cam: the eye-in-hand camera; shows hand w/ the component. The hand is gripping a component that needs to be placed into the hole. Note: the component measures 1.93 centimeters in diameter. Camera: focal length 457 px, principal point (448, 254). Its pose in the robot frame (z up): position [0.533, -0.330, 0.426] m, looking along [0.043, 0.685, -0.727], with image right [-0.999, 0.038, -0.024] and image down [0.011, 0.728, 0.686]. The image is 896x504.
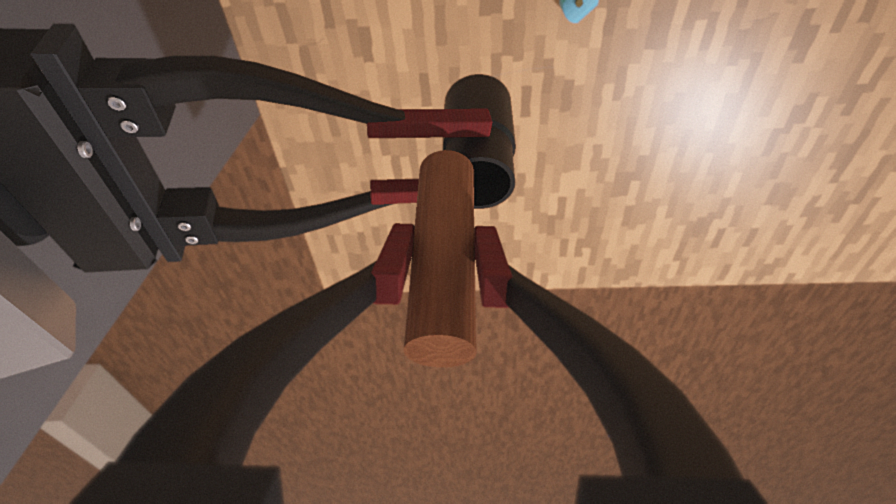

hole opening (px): (479, 184)
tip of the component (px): (446, 171)
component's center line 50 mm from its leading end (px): (442, 288)
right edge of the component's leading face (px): (473, 171)
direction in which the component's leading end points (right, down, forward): [0.02, -0.79, 0.61]
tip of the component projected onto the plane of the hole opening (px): (446, 169)
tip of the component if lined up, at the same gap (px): (479, 186)

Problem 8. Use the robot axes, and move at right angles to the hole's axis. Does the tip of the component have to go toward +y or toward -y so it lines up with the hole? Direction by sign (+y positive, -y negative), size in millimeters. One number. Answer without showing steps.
7.6

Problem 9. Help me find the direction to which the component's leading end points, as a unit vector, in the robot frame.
[0.00, -0.16, -0.99]

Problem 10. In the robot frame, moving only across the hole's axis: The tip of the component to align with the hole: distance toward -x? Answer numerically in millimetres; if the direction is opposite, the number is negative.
12.0

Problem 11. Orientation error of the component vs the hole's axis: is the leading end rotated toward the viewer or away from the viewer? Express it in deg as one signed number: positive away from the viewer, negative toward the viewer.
0

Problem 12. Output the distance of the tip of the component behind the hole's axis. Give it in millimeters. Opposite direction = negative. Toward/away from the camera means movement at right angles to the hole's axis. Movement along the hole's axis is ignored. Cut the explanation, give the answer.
-7.5

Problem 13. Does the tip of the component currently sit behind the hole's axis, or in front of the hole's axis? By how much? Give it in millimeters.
in front, 7.5 mm

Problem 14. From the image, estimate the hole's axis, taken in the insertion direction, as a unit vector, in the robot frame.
[0.00, -0.16, -0.99]
